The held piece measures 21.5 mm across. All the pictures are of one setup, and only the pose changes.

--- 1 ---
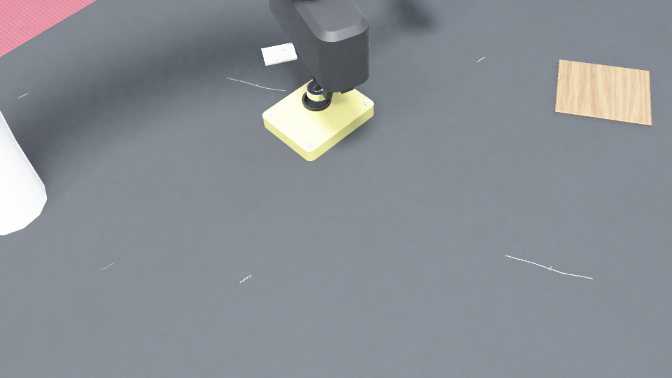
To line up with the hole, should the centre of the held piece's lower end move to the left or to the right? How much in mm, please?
2.7 mm left
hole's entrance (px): (316, 97)
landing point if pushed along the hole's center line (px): (319, 98)

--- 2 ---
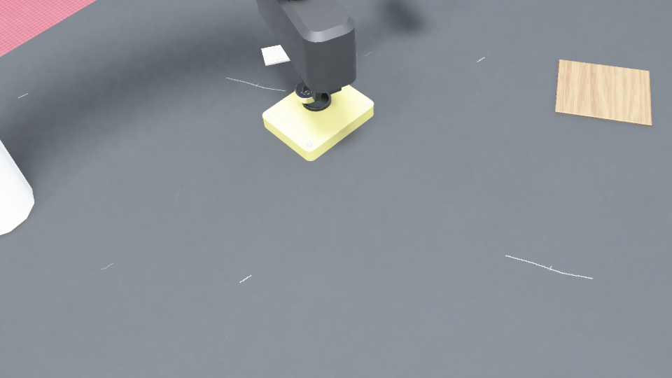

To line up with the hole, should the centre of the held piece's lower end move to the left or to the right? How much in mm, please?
6.7 mm right
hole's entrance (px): (316, 97)
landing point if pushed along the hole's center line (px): (309, 100)

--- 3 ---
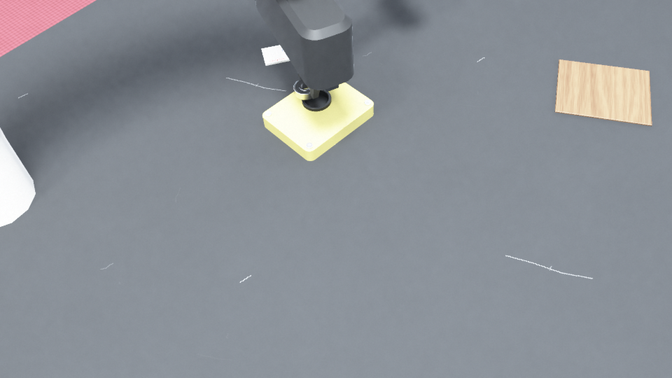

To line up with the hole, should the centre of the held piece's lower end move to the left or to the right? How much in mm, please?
8.6 mm right
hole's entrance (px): (316, 97)
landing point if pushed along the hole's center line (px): (306, 93)

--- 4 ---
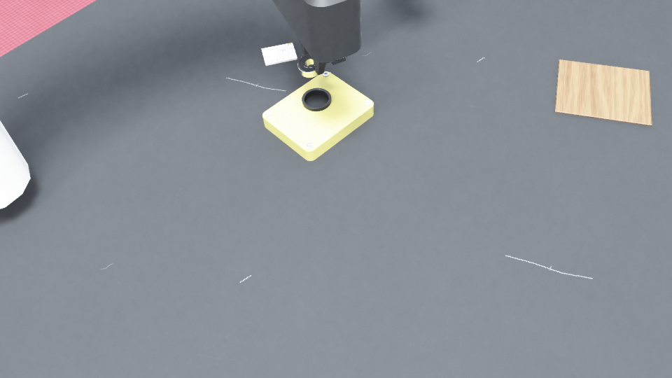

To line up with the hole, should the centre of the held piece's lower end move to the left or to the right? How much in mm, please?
1.7 mm right
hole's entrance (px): (316, 97)
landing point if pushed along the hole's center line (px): (314, 94)

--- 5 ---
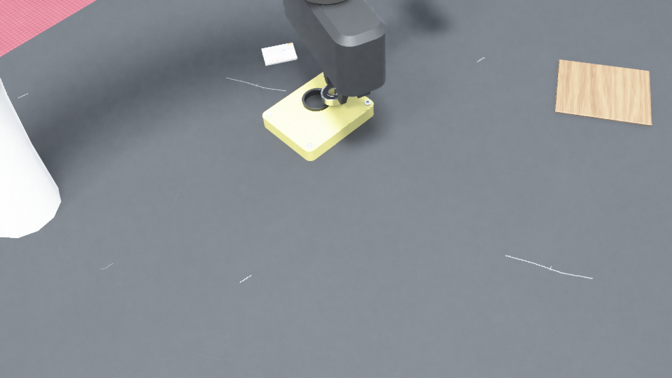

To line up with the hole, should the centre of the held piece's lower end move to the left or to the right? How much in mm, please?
15.4 mm left
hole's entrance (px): (316, 97)
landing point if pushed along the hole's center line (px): (333, 99)

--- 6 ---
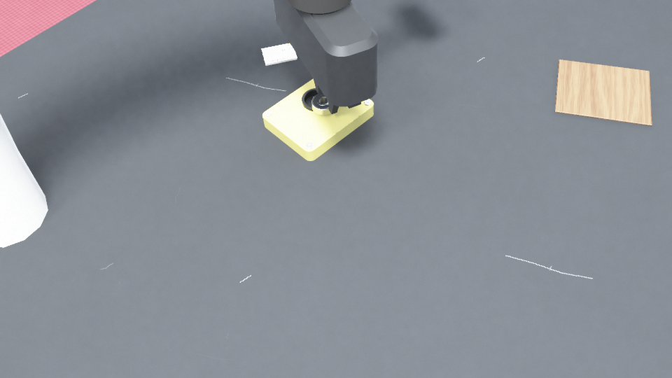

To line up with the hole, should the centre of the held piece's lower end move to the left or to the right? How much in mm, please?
6.1 mm left
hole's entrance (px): (316, 97)
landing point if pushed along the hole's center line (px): (324, 106)

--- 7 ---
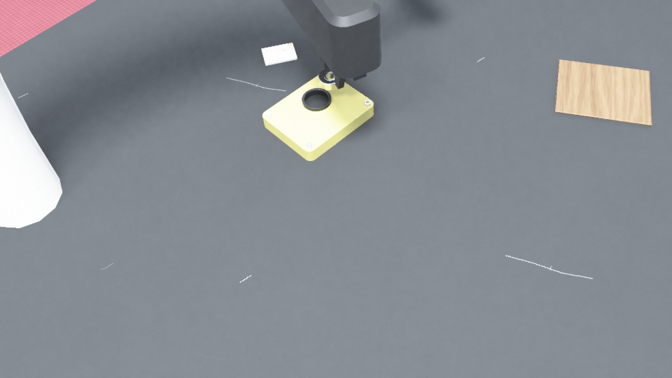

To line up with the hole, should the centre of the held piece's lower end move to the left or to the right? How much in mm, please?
13.8 mm left
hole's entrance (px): (316, 97)
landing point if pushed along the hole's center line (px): (331, 92)

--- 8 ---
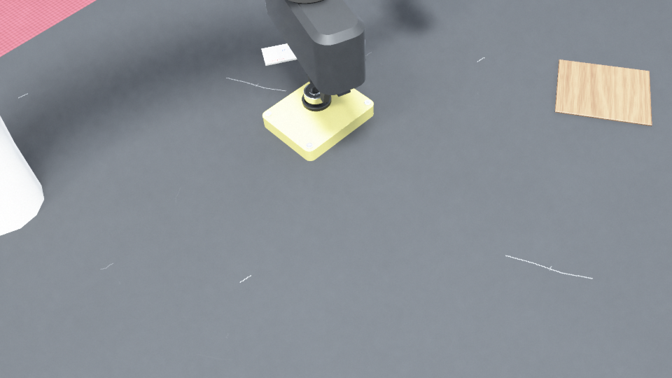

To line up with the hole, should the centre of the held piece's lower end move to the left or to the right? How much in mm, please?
0.0 mm
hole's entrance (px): (316, 97)
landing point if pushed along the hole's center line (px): (316, 97)
